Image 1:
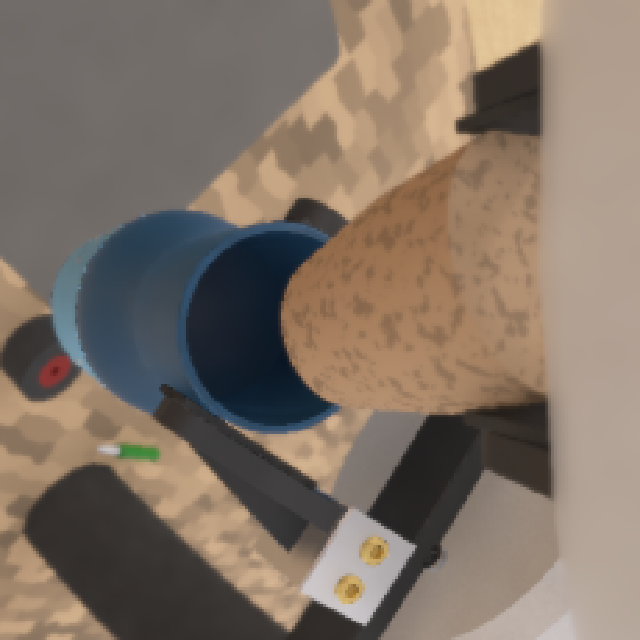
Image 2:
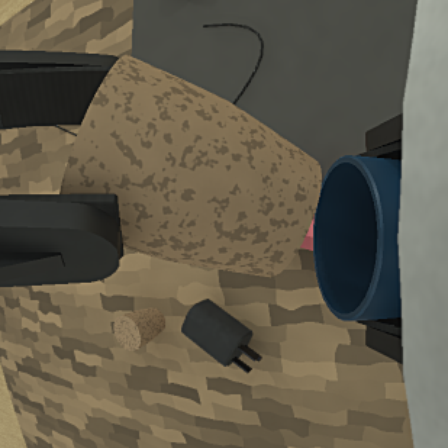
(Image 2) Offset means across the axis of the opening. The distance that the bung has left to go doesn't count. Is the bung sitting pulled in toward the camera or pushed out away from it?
Pulled in toward the camera, 4.3 mm.

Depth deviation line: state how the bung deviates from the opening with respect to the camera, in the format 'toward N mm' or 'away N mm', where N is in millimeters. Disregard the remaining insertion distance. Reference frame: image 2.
toward 4.3 mm

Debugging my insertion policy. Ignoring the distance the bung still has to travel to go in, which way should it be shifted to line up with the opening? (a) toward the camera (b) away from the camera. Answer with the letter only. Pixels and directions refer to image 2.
b

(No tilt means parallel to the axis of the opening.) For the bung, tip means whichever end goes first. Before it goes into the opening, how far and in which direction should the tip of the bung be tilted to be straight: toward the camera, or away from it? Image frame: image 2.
2.3° toward the camera

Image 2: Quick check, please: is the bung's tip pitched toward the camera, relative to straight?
No

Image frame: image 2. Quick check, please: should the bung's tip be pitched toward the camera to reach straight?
Yes

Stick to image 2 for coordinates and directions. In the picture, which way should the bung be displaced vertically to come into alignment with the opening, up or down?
Down

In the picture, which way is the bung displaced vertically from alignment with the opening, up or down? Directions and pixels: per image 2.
Up

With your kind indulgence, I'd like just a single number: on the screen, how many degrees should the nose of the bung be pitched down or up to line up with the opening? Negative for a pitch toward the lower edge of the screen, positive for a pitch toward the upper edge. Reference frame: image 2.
+19.5°
